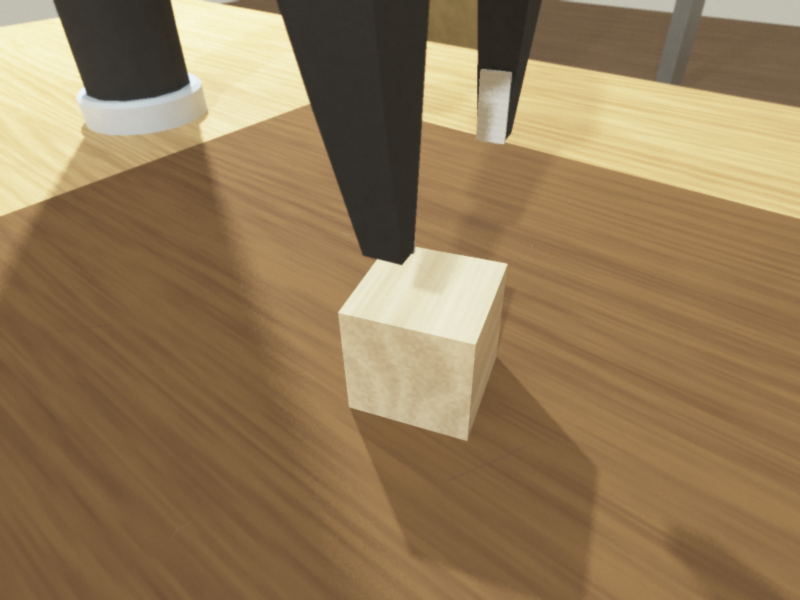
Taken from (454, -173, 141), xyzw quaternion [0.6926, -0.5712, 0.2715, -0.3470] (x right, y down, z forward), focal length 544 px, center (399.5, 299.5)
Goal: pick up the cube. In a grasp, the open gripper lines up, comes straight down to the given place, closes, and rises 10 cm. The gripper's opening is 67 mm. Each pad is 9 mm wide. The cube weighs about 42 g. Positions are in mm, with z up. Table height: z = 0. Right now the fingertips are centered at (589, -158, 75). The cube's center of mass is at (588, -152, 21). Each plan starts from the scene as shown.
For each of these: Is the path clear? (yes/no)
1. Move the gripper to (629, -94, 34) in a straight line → yes
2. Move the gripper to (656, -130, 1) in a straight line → no
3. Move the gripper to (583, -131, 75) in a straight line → yes
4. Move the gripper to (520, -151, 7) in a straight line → no
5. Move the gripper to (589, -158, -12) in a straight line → no
